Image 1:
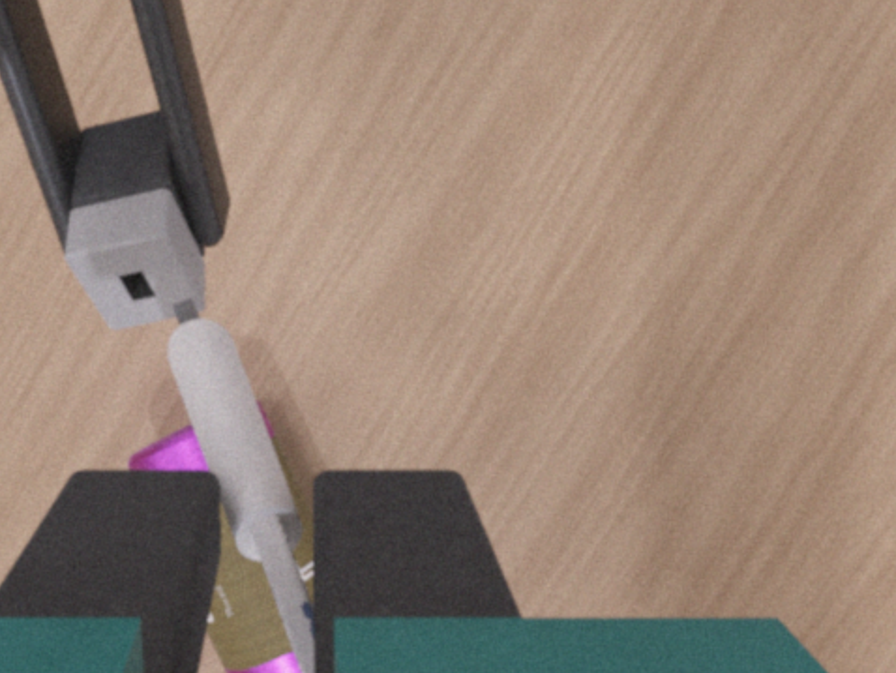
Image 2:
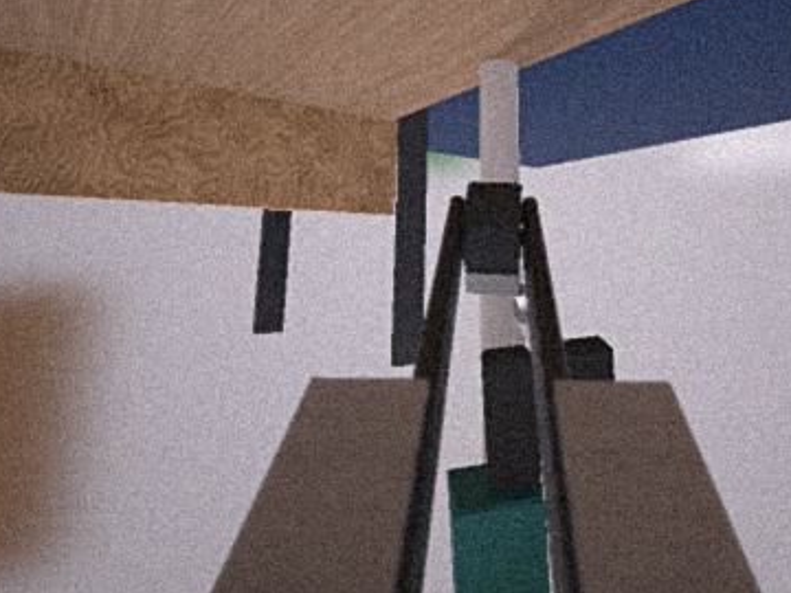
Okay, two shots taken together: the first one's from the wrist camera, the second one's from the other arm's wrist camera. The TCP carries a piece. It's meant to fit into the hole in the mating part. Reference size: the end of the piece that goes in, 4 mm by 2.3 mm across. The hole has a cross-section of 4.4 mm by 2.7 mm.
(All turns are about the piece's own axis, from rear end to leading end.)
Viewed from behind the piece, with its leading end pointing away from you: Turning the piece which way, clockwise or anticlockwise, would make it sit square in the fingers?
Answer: clockwise
